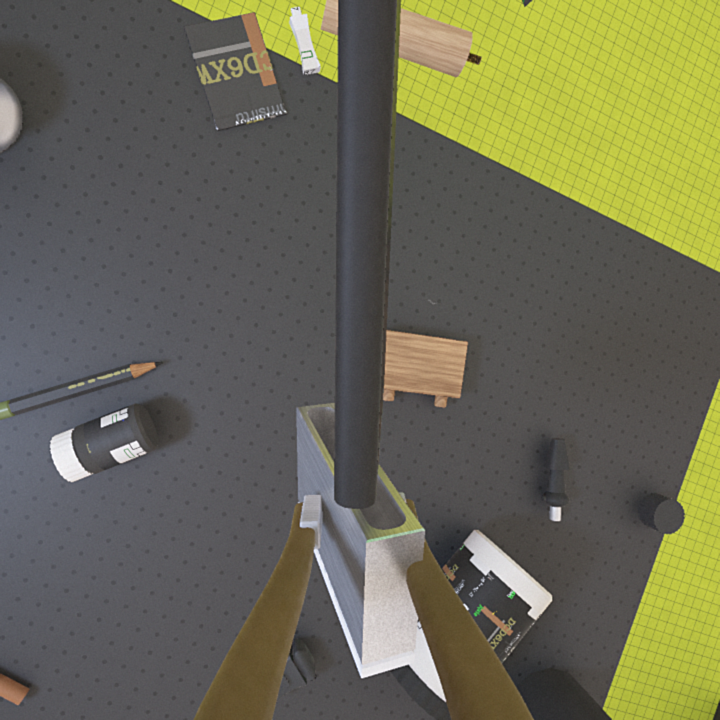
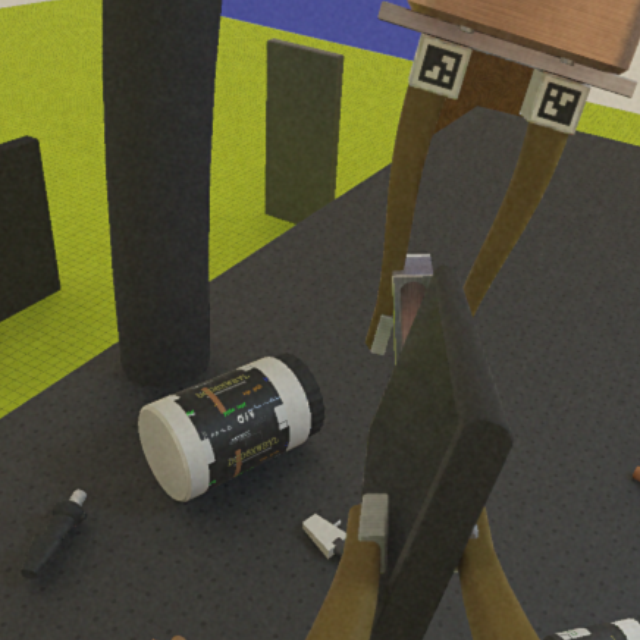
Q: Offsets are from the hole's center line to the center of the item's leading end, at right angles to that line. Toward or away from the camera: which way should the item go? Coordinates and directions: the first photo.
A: Away from the camera
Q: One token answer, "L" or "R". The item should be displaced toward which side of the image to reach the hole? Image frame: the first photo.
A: L
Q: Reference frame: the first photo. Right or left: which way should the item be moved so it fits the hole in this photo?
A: left
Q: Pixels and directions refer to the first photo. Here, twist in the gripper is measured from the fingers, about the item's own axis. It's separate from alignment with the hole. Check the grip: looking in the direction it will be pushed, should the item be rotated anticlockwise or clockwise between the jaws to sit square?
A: It should be rotated anticlockwise between the jaws.
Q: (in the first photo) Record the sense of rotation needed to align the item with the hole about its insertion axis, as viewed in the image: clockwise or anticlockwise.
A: anticlockwise
